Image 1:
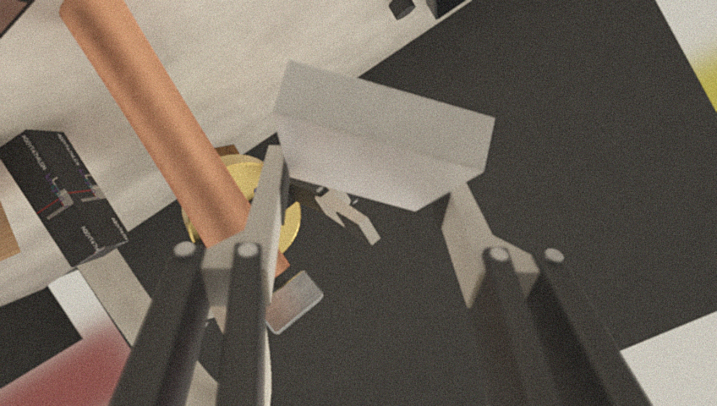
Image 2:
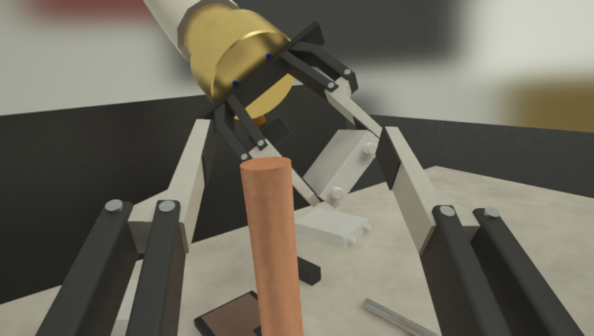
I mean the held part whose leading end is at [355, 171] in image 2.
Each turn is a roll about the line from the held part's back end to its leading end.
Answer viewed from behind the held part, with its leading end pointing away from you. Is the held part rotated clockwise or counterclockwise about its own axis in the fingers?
clockwise

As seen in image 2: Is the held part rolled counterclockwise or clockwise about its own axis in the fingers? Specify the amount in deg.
14° counterclockwise

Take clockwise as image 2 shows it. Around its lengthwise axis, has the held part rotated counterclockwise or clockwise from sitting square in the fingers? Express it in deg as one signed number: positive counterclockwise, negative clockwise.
+14
